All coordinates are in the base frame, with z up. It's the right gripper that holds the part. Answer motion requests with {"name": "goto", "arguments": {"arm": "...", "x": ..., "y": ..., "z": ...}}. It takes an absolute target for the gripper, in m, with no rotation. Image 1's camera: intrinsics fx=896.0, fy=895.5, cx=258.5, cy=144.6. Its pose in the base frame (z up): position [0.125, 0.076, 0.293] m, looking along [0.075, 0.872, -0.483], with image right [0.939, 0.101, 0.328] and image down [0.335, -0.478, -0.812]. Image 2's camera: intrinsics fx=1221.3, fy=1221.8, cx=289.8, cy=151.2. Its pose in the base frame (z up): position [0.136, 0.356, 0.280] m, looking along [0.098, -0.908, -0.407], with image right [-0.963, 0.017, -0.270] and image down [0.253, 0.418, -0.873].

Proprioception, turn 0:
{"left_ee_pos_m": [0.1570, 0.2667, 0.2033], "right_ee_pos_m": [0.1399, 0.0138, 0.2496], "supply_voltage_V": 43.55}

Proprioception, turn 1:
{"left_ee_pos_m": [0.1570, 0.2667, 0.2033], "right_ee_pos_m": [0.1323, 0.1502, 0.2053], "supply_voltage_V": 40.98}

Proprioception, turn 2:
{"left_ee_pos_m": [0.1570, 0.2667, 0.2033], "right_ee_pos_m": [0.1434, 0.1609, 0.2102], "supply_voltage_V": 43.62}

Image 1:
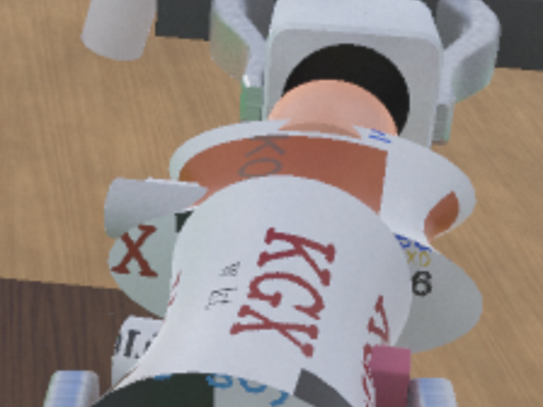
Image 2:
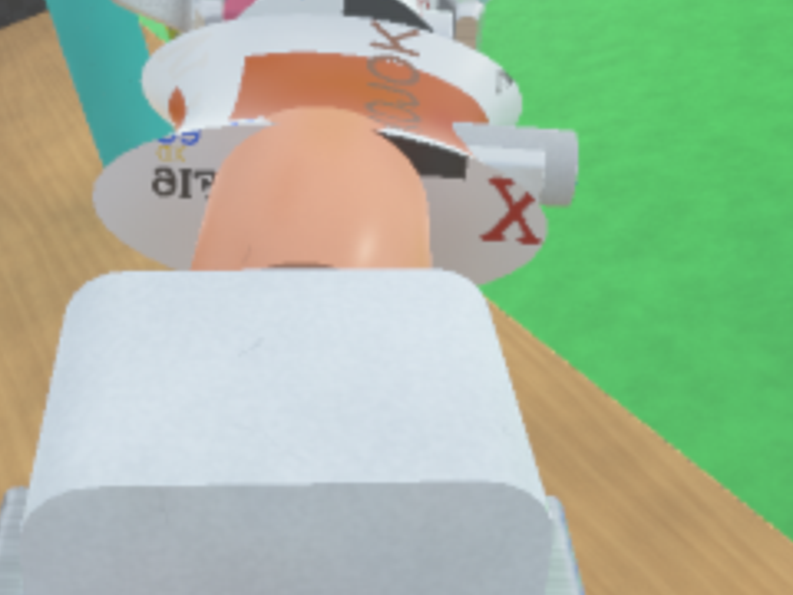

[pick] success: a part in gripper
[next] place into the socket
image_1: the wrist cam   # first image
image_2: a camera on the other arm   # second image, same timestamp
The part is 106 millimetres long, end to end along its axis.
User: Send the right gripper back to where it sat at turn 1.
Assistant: {"name": "goto", "arguments": {"arm": "right", "x": 0.1323, "y": 0.1502, "z": 0.2053}}
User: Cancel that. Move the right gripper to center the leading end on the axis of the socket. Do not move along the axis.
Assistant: {"name": "goto", "arguments": {"arm": "right", "x": 0.1454, "y": 0.1610, "z": 0.2119}}
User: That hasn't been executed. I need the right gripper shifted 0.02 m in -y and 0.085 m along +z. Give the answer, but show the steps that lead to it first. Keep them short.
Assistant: Now at [0.1434, 0.1609, 0.2102]
Move by [0.0000, -0.0200, 0.0850]
x: 0.1434 + 0.0000 = 0.1434
y: 0.1609 - 0.0200 = 0.1409
z: 0.2102 + 0.0850 = 0.2952
=> {"name": "goto", "arguments": {"arm": "right", "x": 0.1434, "y": 0.1409, "z": 0.2952}}
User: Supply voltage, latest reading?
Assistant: 43.62 V
